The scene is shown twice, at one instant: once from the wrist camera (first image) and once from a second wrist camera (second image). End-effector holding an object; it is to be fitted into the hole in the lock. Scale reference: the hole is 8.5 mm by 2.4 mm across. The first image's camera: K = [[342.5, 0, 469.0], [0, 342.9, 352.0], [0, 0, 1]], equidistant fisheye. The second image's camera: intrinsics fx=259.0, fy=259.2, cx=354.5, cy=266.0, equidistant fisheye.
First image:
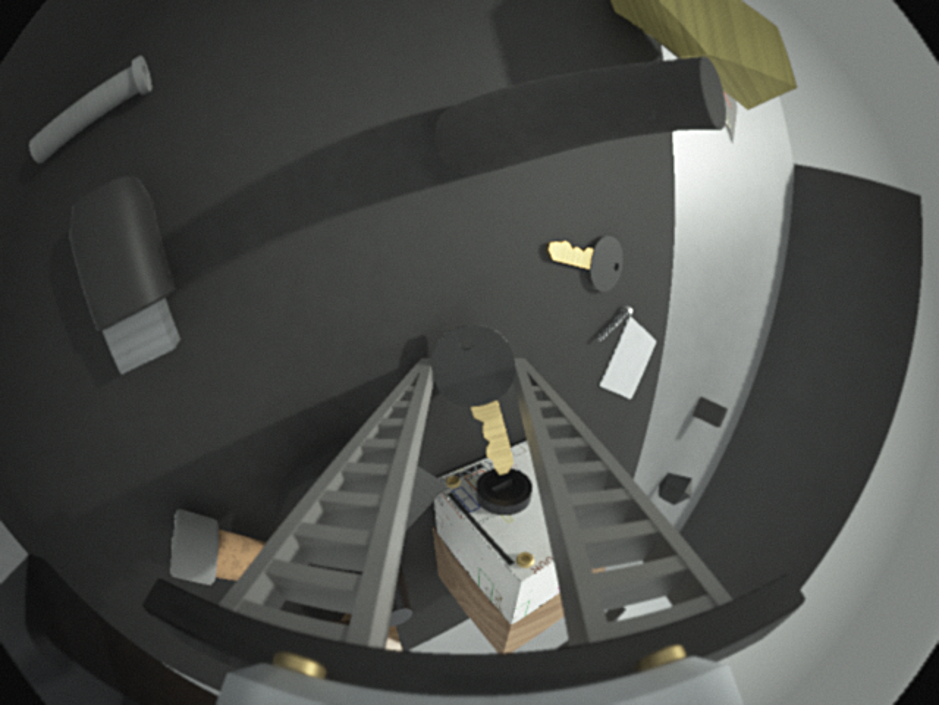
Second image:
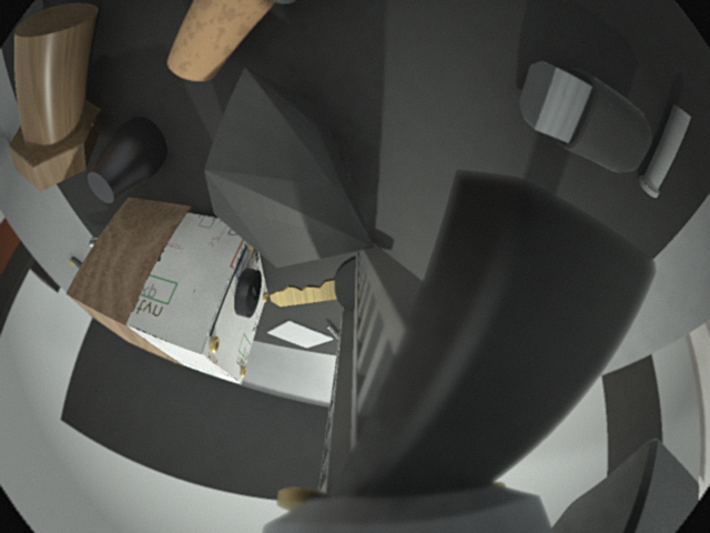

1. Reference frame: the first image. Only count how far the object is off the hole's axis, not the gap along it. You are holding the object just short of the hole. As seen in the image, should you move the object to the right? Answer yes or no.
Yes
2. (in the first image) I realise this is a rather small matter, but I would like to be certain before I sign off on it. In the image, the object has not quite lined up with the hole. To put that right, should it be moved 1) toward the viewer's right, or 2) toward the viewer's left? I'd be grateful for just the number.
1
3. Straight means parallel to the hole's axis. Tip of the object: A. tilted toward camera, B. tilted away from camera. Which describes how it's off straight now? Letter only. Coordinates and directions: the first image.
A
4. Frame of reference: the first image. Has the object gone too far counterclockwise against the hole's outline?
No
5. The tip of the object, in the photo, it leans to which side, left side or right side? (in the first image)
right
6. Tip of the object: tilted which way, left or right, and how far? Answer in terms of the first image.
17° to the right
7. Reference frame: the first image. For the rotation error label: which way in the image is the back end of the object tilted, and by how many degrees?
Left, 17°
